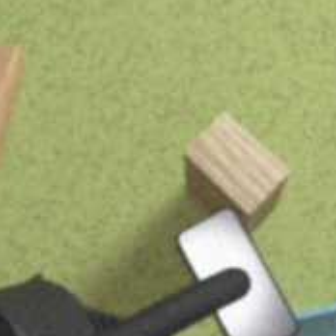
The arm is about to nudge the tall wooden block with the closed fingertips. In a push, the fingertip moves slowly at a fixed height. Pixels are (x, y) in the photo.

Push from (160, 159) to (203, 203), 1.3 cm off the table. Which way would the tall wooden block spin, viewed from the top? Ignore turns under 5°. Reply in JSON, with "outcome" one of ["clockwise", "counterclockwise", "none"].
{"outcome": "counterclockwise"}
